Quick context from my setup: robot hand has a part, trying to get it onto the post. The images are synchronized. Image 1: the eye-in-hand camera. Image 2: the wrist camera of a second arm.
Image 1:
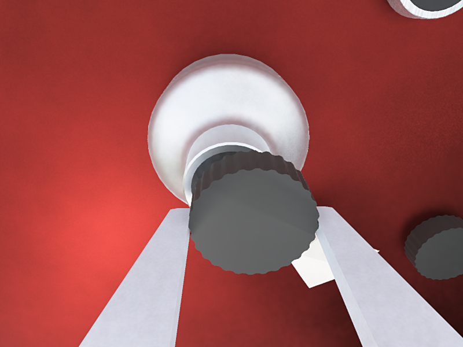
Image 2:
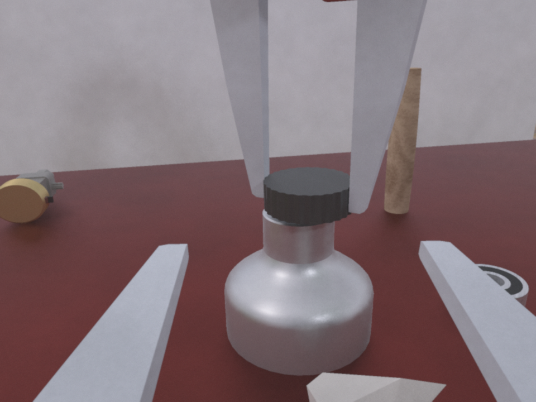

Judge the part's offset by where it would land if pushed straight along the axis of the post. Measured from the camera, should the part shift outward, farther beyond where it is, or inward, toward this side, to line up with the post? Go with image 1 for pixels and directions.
Inward
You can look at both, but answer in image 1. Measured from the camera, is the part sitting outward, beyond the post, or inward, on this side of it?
Outward
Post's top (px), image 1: (231, 188)
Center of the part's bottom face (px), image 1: (250, 203)
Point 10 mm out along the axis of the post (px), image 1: (231, 203)
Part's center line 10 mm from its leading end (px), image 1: (252, 220)
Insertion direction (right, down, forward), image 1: [-0.01, -0.46, 0.89]
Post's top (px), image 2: (298, 210)
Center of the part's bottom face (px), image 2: (308, 206)
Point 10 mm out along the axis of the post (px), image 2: (298, 191)
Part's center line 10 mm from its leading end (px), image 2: (308, 186)
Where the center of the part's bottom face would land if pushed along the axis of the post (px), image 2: (308, 215)
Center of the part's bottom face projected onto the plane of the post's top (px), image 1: (249, 197)
